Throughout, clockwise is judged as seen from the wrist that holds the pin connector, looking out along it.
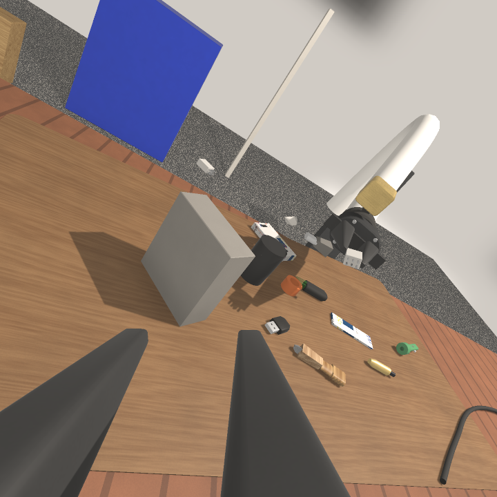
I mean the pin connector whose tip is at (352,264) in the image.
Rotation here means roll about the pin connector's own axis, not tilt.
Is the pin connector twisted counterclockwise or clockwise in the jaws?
Clockwise
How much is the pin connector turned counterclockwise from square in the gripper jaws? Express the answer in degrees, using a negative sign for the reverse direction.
-26
